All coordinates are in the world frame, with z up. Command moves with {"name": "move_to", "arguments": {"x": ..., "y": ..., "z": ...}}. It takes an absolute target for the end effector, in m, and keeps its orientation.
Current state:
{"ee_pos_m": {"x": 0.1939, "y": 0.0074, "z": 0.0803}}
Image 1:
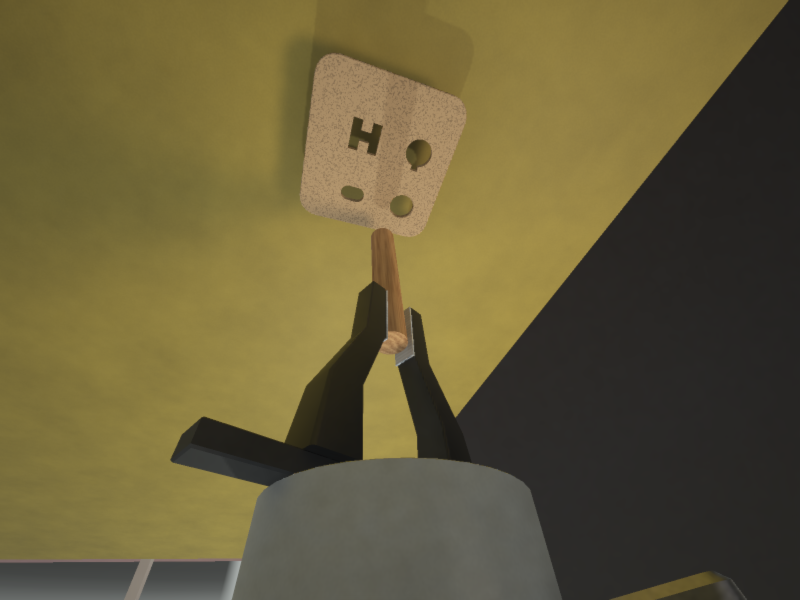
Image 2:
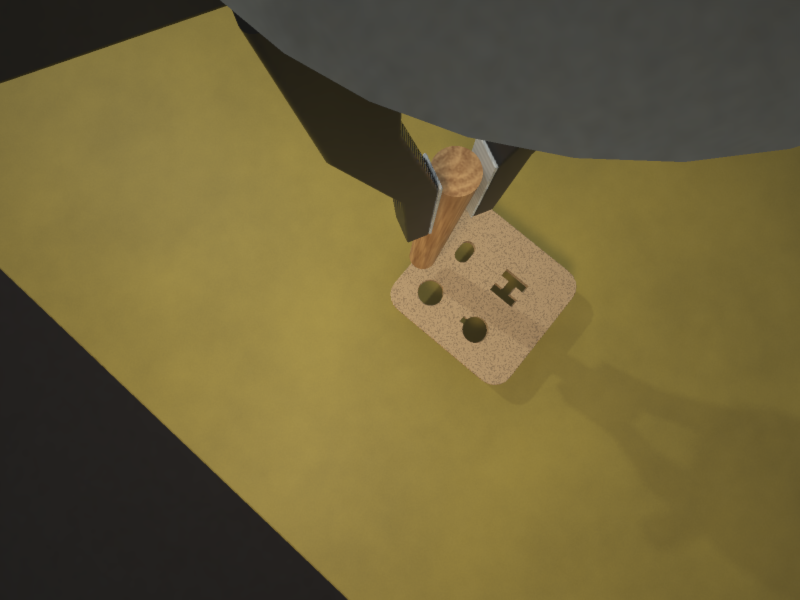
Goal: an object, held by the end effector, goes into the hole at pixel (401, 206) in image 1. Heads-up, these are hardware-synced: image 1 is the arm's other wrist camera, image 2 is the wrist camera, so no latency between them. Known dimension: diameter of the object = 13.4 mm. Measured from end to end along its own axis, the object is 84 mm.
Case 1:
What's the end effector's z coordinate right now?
0.0803

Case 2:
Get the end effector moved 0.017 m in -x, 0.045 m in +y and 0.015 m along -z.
{"name": "move_to", "arguments": {"x": 0.1769, "y": 0.0524, "z": 0.0653}}
